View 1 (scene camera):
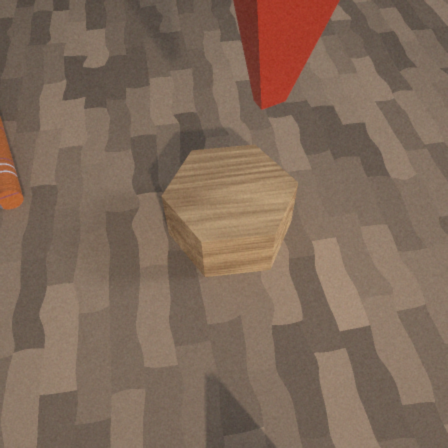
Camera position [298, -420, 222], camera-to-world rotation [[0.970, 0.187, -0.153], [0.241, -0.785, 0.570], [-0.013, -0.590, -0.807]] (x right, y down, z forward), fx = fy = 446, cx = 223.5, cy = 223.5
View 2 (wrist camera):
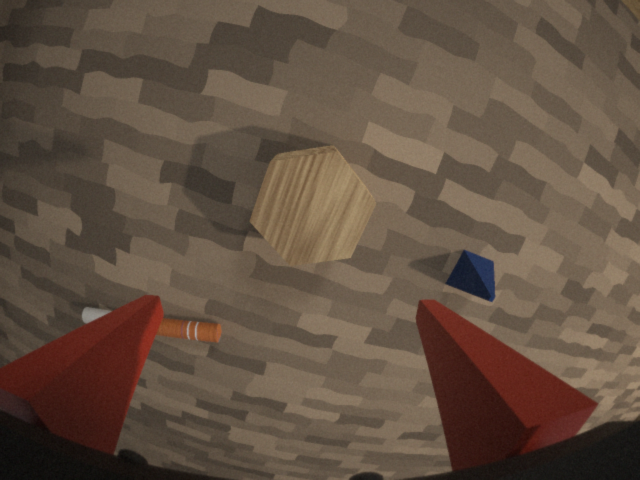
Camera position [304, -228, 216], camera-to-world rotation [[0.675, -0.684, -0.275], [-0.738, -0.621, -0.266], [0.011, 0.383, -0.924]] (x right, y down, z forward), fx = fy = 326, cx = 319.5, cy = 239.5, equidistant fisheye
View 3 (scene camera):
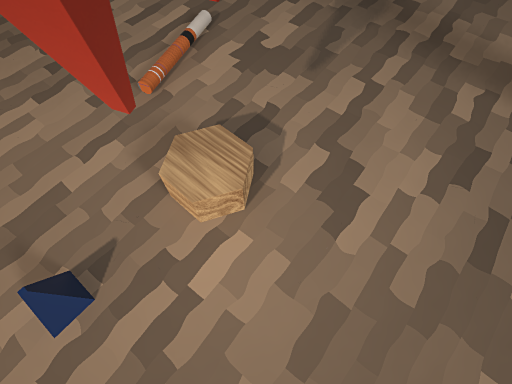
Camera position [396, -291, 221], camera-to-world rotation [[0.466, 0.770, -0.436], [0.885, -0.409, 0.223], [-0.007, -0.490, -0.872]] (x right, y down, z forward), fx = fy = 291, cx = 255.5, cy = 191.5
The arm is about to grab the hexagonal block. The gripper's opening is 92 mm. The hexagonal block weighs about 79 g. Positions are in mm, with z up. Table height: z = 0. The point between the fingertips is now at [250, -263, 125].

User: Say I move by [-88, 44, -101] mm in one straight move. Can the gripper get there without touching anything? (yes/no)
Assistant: yes
